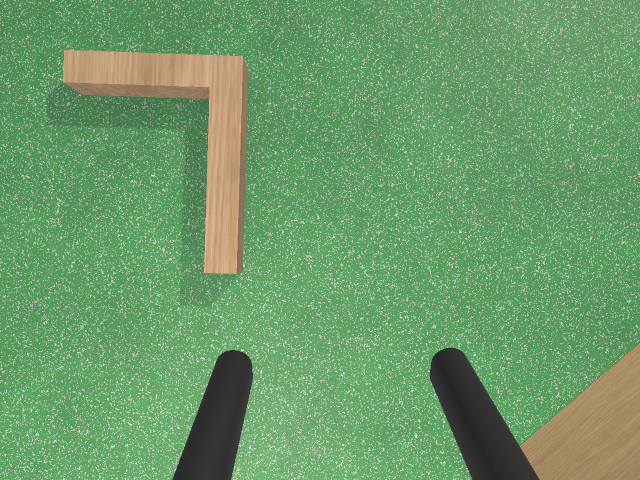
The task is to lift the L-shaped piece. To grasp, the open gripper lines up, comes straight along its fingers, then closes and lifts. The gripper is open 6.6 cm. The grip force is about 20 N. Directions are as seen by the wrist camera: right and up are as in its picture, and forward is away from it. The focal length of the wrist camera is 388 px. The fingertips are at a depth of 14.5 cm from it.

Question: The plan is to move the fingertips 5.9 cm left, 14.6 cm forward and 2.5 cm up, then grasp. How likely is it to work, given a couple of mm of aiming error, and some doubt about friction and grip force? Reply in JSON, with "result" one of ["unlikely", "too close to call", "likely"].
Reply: {"result": "too close to call"}

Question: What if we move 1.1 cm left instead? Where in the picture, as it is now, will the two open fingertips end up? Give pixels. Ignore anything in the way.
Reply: (222, 369) and (399, 367)
